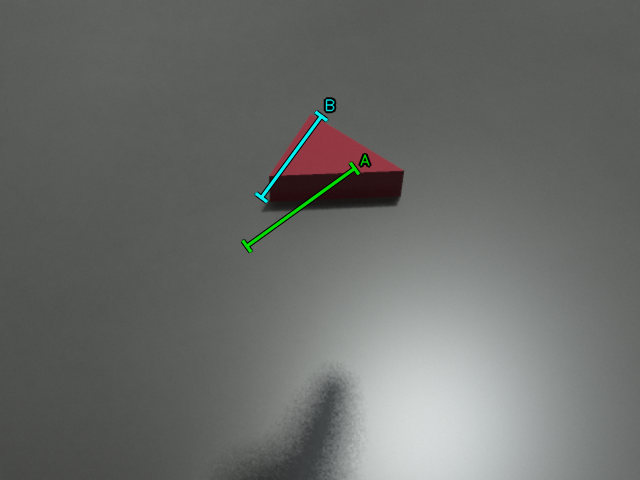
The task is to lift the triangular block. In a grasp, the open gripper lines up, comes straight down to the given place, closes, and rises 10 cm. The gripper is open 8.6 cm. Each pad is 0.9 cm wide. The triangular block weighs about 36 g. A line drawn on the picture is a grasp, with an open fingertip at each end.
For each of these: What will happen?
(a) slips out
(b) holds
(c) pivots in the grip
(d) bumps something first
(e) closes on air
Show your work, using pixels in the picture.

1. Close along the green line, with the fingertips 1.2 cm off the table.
Open fingertips: (246, 246) and (354, 168)
Way in: a finger hits the triangular block at (349, 156).
Answer: d
